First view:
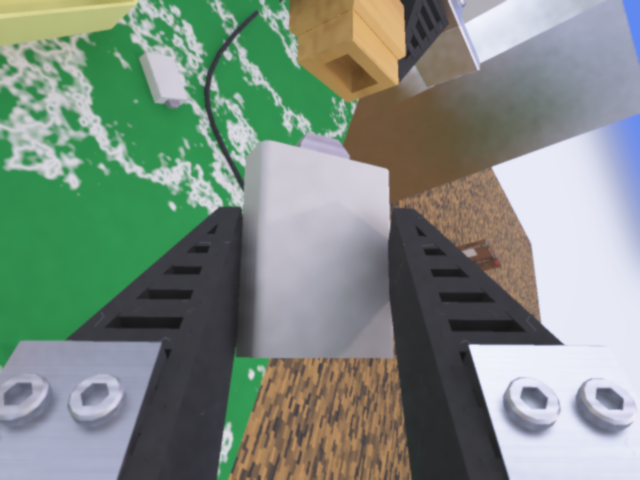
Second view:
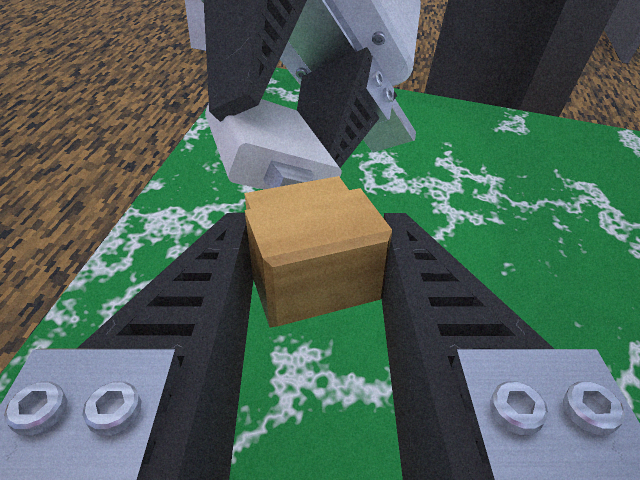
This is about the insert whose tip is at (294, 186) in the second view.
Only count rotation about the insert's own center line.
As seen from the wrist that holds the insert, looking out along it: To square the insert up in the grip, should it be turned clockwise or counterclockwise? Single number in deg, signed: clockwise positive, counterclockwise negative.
-28.5
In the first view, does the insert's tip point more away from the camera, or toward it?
Away
